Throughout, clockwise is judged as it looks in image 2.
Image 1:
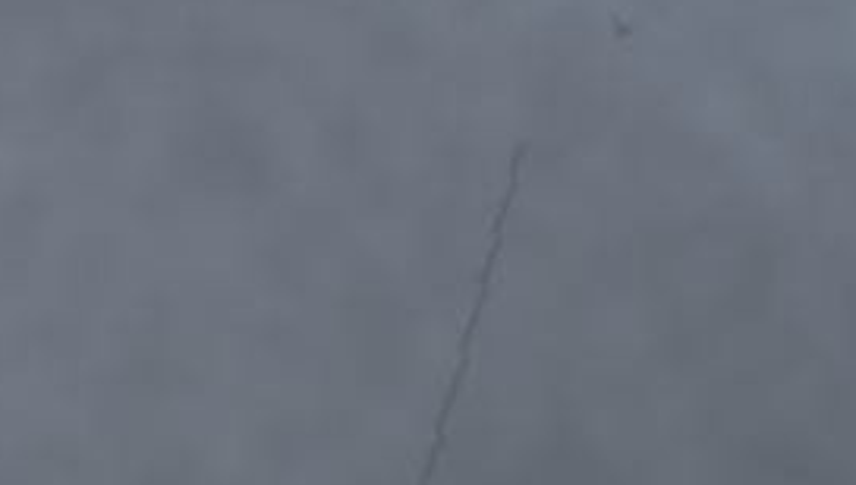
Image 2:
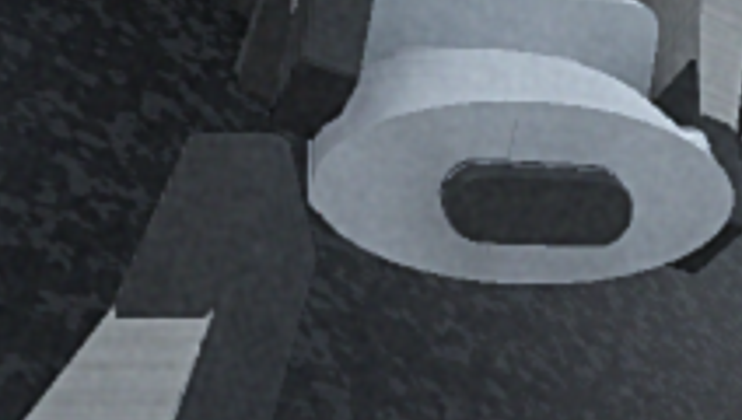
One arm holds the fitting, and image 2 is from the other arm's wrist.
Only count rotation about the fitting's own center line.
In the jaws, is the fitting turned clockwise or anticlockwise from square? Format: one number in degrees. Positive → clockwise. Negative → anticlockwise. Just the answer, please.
-18
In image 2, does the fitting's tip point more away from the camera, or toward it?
Toward
